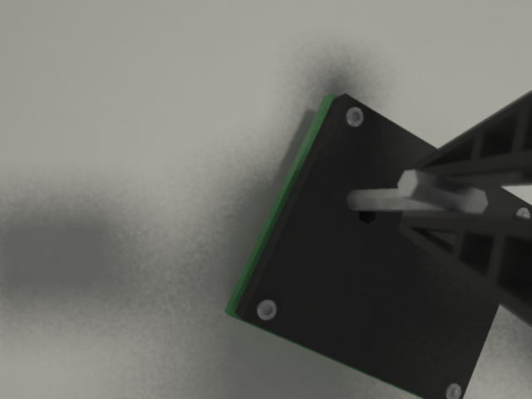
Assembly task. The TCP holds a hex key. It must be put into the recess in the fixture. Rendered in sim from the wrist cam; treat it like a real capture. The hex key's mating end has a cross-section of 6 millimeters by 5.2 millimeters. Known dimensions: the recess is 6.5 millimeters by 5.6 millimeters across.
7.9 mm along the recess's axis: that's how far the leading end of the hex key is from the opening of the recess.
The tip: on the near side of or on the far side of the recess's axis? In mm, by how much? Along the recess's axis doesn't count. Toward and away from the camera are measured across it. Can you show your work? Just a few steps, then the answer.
Tip at [354, 200], recess at [367, 213]
Gap along the axis ≈ 7.9 mm
Pushed straight in, it lands at [342, 200]
Its miss has a component of 25.2 px to the near side
Scale that way ≈ 2.97 px/mm
Offset = 25.2 / 2.97 = 8.5 mm
=> near side, 8.5 mm
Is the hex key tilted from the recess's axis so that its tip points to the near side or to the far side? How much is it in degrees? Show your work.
If it were straight, the hex key would be seen about 27° from end-on
It's seen about 32° from end-on
Its back end leans 32 - 27 = 5° to the far side, so its tip points to the near side
=> near side, 5°
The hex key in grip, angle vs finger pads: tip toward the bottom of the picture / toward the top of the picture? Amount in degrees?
down, 2°
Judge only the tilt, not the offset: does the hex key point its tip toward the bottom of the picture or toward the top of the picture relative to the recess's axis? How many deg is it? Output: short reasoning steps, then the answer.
Tip at [354, 200]
30 mm back along its center line: [424, 200]
If it were straight, that would be at [414, 200]
The difference has a component of 0.5 px toward the top of the picture
At about 4.37 px/mm, that's 0.5 / 4.37 = 0.1 mm
Its back end leans asin(0.1 / 30) = 0° that way
=> 0°
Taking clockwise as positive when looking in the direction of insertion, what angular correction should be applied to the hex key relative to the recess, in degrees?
13°
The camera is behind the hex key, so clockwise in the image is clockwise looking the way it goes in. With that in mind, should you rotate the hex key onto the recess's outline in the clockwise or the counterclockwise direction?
Rotate it in the clockwise direction.
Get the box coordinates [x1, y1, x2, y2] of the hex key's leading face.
[345, 190, 362, 210]
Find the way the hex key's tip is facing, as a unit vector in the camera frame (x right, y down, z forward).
[-0.37, 0.00, 0.93]
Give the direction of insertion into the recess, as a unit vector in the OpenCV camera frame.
[-0.28, 0.00, 0.96]
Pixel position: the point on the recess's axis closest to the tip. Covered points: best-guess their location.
[380, 214]
